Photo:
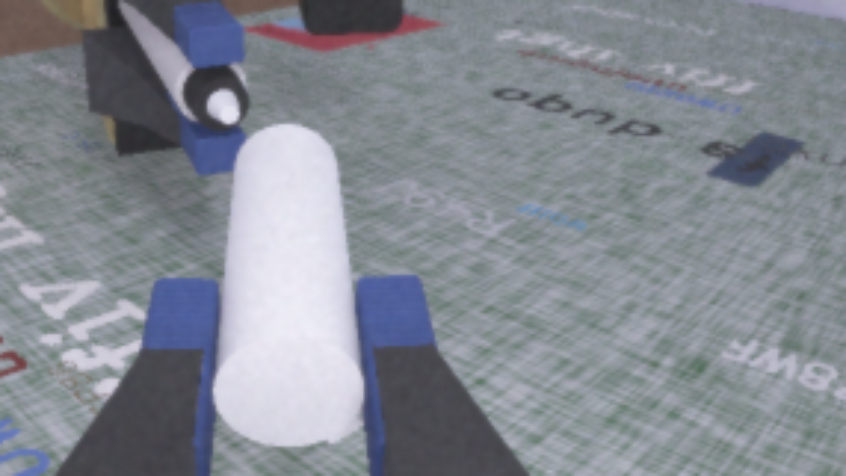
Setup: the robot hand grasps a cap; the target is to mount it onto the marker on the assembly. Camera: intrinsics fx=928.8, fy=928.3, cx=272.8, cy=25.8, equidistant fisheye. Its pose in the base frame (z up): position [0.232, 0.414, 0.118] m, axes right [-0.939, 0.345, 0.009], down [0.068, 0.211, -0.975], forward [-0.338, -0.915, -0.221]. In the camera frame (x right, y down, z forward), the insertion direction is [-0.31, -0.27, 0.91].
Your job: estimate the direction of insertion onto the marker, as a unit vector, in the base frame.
[-0.04, -1.00, 0.06]

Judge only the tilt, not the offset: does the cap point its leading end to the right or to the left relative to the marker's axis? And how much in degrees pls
Right, 18 deg

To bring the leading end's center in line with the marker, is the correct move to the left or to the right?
Left

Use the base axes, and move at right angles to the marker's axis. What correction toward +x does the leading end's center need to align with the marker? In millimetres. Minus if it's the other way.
1.9

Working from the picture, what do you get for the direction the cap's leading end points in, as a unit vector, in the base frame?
[-0.35, -0.93, 0.09]

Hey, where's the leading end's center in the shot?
(285, 170)

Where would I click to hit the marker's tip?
(229, 114)

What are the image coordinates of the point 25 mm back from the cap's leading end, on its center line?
(287, 248)

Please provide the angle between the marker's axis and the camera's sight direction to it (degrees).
27 deg

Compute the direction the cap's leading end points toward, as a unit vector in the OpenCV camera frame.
[0.01, -0.31, 0.95]

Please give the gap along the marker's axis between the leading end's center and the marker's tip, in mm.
28.7 mm

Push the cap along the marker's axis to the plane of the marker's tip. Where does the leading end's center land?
(238, 109)
